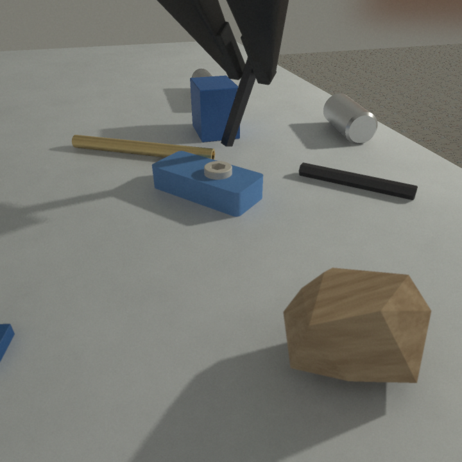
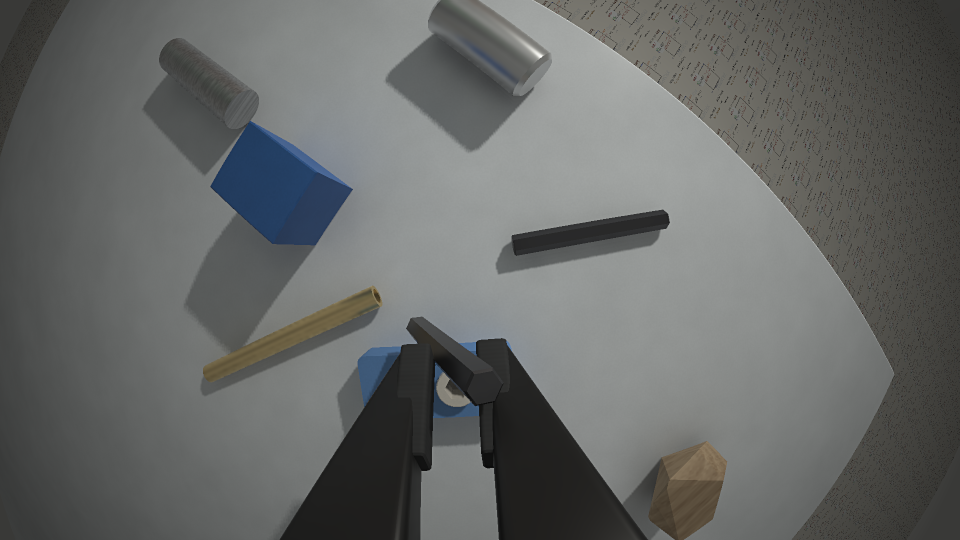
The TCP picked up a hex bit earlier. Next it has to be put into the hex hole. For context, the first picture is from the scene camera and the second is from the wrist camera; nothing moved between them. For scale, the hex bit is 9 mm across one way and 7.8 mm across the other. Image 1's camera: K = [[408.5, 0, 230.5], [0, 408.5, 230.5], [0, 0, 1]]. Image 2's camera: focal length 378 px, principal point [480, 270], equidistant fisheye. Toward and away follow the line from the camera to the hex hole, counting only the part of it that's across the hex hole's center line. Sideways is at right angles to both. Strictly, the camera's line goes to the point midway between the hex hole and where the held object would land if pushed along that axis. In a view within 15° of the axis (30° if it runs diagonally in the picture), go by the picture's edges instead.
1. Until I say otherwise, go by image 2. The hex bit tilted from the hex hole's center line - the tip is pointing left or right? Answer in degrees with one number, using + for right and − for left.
-18
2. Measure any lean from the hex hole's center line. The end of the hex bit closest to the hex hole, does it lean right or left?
It leans left.
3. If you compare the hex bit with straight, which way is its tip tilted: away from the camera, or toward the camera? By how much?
Away from the camera, 9 degrees
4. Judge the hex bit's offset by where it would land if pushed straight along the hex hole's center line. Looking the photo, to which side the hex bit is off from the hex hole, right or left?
Left
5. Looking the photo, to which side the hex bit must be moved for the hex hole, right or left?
Right
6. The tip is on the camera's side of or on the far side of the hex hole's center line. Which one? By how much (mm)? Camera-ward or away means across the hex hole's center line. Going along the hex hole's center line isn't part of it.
18.7 mm to the camera's side
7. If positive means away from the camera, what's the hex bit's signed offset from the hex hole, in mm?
-18.7 mm
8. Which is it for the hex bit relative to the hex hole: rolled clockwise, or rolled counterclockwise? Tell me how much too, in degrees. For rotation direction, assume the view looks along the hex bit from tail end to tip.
0 degrees
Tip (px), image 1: [226, 143]
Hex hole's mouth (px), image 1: [217, 166]
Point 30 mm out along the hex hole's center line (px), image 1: [216, 115]
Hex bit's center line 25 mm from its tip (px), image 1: [237, 109]
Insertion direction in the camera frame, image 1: [0.00, 0.83, 0.56]
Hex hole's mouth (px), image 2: [456, 389]
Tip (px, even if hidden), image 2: [417, 326]
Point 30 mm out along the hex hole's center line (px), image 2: [450, 420]
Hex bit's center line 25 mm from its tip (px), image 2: [431, 340]
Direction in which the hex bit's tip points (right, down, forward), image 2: [-0.34, -0.03, 0.94]
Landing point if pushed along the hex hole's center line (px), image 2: [418, 325]
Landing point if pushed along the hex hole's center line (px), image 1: [226, 147]
